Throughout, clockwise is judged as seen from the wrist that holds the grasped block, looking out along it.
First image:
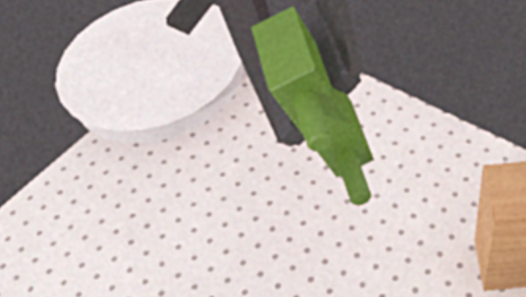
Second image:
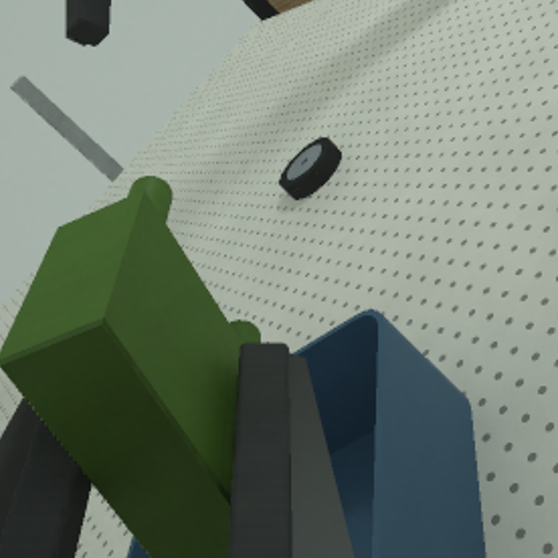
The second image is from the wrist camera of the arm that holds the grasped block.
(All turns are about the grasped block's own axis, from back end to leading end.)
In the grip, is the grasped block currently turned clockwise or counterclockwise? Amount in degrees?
26° counterclockwise
